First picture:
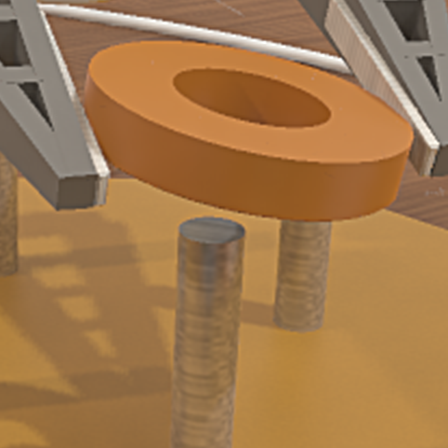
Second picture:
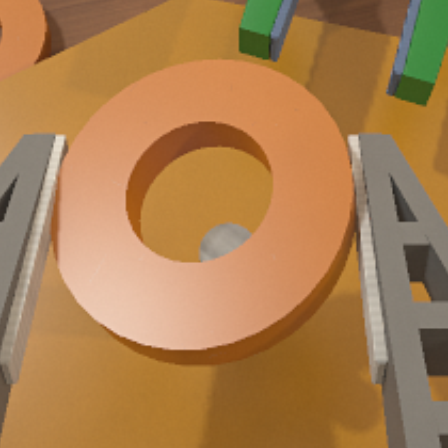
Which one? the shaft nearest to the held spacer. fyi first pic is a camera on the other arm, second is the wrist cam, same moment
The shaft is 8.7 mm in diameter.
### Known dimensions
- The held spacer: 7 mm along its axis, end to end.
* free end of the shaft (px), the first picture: (212, 229)
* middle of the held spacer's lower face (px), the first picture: (238, 153)
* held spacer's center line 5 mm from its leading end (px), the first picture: (247, 115)
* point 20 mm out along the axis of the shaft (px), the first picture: (219, 80)
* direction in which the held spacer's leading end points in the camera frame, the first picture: [-0.20, 0.88, 0.44]
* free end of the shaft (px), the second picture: (228, 251)
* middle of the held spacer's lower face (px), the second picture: (209, 211)
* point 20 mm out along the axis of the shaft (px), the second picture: (224, 200)
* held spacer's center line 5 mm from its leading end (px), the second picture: (202, 196)
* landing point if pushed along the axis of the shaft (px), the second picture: (213, 238)
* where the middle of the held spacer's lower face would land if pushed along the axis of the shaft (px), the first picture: (233, 234)
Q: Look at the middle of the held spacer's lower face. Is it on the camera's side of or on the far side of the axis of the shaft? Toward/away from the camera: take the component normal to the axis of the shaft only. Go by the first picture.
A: camera's side
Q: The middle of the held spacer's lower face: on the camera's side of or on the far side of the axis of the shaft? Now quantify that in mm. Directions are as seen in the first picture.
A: 1.0 mm to the camera's side
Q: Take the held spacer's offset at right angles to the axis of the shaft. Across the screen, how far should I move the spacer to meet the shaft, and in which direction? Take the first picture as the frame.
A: 2.8 mm to the left
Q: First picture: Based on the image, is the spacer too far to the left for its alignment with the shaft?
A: No
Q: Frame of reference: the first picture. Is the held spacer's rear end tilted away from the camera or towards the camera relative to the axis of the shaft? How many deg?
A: 1° away
